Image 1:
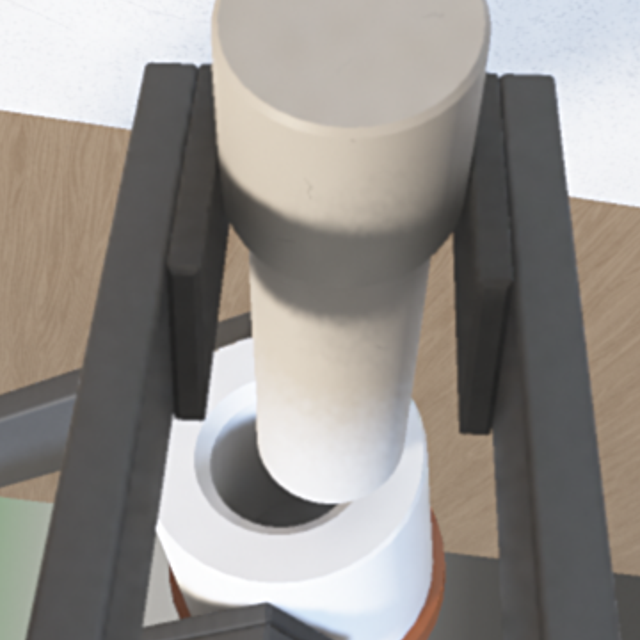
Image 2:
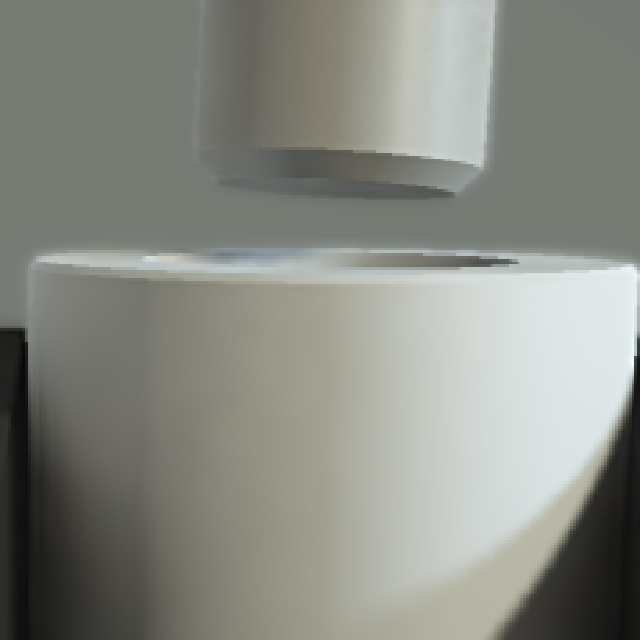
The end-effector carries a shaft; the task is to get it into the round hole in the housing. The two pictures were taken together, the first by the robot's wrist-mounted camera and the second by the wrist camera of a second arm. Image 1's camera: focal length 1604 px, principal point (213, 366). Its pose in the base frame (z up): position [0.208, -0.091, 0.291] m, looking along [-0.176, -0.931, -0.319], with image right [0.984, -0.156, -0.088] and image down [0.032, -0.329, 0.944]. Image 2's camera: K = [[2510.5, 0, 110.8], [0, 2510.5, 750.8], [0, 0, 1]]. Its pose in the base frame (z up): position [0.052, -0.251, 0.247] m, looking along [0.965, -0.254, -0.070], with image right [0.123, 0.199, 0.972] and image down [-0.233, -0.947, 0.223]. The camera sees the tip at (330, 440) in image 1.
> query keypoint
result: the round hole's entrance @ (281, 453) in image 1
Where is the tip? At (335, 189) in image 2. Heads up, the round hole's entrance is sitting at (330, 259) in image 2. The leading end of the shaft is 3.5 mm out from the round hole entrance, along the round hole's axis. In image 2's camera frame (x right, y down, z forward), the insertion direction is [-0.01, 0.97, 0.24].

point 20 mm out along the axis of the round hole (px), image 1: (261, 360)
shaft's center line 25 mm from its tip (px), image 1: (336, 325)
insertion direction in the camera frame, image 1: [0.14, 0.51, 0.85]
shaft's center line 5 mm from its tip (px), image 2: (342, 93)
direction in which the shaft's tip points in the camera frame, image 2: [-0.06, 0.99, 0.15]
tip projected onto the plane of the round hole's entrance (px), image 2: (333, 255)
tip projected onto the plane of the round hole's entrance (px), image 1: (333, 455)
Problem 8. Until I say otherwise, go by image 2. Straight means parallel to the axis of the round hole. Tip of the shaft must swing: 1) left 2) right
2
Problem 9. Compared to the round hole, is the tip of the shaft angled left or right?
Left.
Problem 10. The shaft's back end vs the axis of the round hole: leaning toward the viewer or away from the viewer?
away
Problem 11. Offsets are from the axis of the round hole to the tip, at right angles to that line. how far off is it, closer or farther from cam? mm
farther, 5.6 mm
